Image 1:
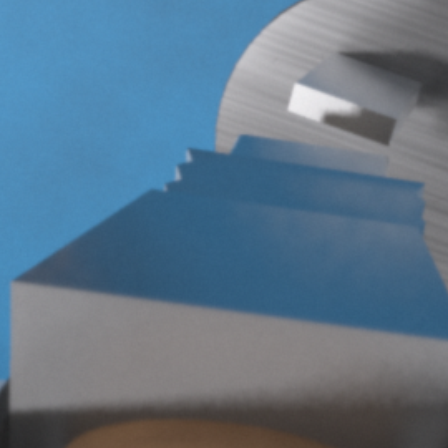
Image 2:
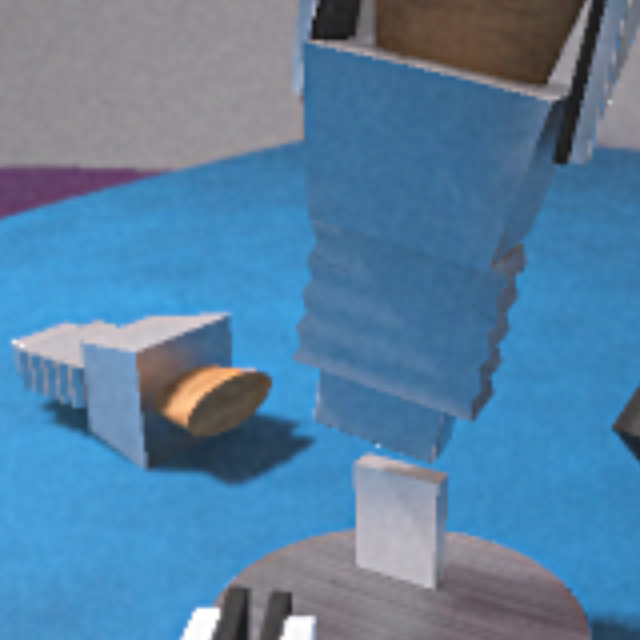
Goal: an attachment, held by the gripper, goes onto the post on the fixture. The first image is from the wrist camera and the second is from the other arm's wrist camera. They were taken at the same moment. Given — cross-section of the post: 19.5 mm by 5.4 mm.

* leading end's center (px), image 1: (310, 175)
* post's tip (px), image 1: (342, 114)
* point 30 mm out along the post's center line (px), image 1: (289, 171)
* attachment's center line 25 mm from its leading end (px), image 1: (291, 244)
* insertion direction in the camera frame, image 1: [0.17, -0.30, 0.94]
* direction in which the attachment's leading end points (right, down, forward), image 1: [-0.01, -0.36, 0.93]
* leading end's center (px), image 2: (382, 431)
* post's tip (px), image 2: (401, 468)
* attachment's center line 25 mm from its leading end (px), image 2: (405, 315)
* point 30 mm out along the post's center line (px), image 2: (403, 332)
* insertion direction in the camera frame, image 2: [-0.03, 0.94, 0.34]
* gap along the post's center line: 12 mm
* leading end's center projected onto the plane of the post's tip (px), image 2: (381, 483)
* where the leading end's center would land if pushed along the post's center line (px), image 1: (329, 153)
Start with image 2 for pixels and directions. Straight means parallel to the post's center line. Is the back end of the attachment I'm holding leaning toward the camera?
Yes.
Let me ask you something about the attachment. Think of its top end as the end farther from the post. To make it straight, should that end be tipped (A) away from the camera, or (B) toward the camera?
A
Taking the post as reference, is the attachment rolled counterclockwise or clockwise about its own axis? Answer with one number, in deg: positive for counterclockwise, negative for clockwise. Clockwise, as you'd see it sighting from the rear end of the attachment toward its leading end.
+7.7
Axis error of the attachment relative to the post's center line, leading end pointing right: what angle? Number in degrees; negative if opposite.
-9.6
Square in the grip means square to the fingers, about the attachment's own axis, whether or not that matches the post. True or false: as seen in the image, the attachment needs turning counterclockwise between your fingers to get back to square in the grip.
True
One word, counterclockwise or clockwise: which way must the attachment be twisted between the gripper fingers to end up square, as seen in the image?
counterclockwise
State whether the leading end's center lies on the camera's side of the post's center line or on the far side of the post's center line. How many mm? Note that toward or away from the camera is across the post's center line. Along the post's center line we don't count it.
7 mm to the camera's side
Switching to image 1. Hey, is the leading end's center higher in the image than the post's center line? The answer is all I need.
no
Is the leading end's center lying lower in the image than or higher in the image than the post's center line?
lower
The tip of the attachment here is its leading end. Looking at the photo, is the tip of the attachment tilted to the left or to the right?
To the left.
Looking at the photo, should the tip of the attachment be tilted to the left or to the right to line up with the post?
To the right.
